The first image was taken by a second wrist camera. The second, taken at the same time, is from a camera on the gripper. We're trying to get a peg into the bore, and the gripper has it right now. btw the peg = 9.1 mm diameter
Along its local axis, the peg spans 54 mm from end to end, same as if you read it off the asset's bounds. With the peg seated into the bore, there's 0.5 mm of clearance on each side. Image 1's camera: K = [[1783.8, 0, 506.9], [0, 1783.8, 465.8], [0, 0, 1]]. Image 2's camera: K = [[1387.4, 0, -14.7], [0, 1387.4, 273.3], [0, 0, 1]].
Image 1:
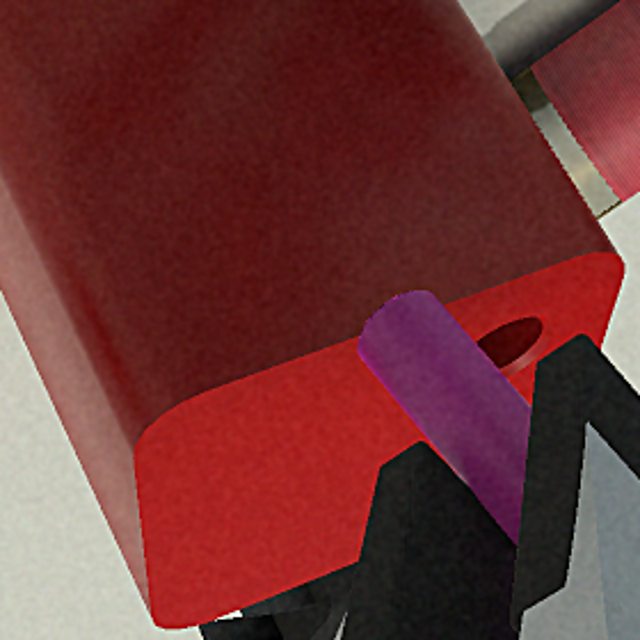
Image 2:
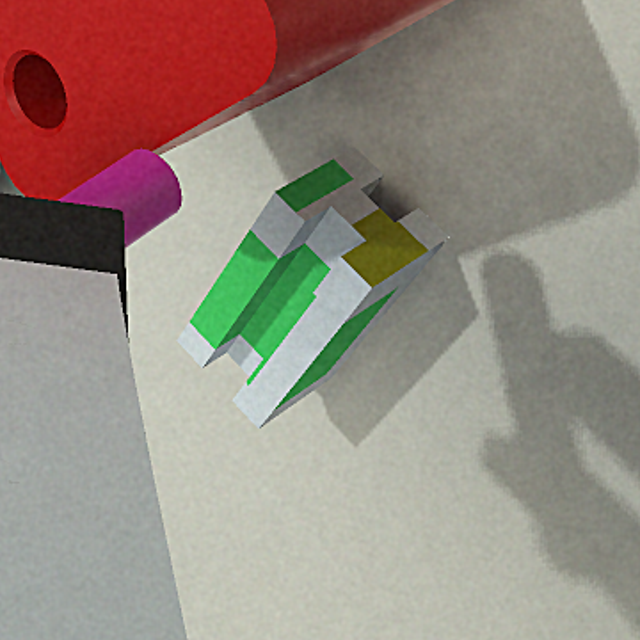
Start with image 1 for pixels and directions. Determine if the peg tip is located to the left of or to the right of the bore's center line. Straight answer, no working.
Left
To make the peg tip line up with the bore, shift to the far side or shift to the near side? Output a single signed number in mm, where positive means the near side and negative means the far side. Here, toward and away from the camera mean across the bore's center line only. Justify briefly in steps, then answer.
Image 1: tip at (394, 323), bore at (504, 352)
Image 2: tip at (156, 180), bore at (34, 94)
Let g be the gap along the axis, d the offset away from image 1's camera, and s the offset to the right in image 1
s ≈ -8.0 mm
In image 1 it looks -7.6 mm out along the axis: 0.91 g + 0.42 d + 0.01 s = -7.6
In image 2 it looks 15.3 mm across the axis (down is positive): -0.88 d + 0.48 s = 15.3
Solving: g = 1.8 mm, d = -21.8 mm
So: -21.8
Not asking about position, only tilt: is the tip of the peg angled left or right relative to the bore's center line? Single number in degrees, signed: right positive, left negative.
-10
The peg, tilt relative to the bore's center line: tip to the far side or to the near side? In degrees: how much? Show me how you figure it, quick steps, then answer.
If it were straight, the peg would be seen about 62° from end-on
It's seen about 60° from end-on
Its back end leans 62 - 60 = 2° to the near side, so its tip points to the far side
So: Far side, 2°
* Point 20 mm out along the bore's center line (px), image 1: (594, 505)
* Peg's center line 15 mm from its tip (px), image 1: (487, 432)
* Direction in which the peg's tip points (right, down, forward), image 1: [-0.59, -0.69, 0.41]
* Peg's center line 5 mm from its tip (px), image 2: (127, 200)
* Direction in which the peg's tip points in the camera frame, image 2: [0.75, -0.50, 0.43]
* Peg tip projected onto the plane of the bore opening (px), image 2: (167, 175)
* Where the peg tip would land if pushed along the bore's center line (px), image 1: (385, 307)
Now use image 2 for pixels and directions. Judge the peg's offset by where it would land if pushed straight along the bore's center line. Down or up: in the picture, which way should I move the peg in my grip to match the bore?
up
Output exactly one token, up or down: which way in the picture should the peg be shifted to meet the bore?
up
